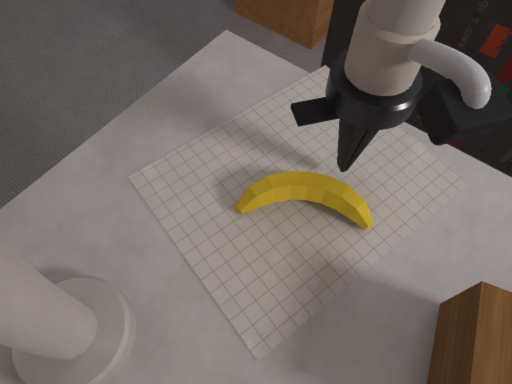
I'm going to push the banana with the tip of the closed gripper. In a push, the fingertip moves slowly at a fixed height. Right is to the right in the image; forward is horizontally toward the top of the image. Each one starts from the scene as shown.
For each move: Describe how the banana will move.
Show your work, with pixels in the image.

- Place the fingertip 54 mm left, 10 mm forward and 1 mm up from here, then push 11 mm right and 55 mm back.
Center of mass: [306, 192]
Path: [287, 158] to [302, 206]
Looking along the push, its line passes 8 mm right of the center of mass.
Pushing on the right turns it counterclockwise.
Answer: It slides, and turns counterclockwise by about 30° (seen from above).

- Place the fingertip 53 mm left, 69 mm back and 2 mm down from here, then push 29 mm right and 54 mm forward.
Center of mass: [306, 192]
Path: [292, 230] to [319, 180]
Looking along the push, its line passes 6 mm right of the center of mass.
Pushing on the right turns it counterclockwise.
Answer: It slides, and turns counterclockwise by about 20° (seen from above).
